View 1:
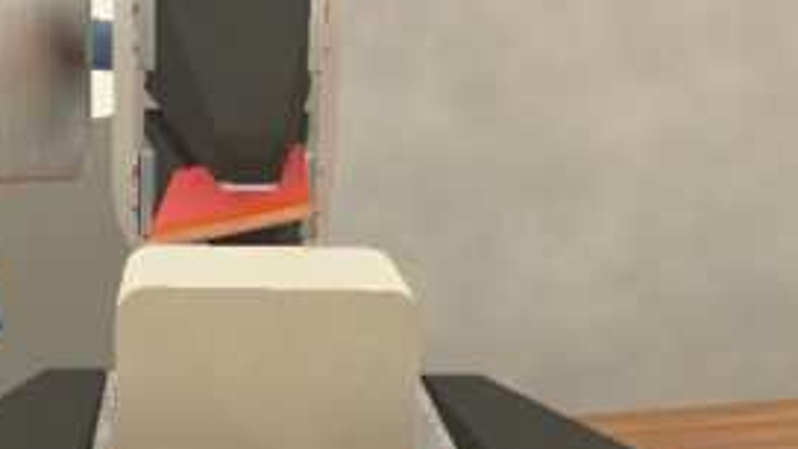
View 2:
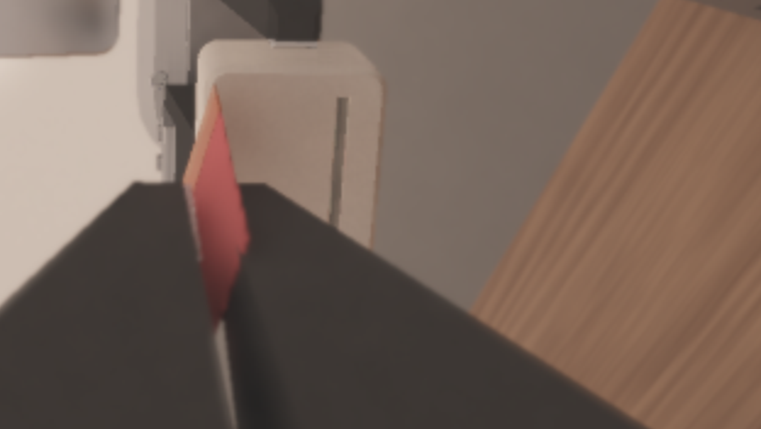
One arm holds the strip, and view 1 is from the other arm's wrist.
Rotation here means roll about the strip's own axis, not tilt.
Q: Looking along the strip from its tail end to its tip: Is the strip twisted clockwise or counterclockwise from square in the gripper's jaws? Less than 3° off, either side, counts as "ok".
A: clockwise

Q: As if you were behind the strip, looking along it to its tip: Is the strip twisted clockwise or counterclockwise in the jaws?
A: clockwise

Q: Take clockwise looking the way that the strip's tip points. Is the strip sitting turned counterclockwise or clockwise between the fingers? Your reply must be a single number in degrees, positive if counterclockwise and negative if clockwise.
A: -14
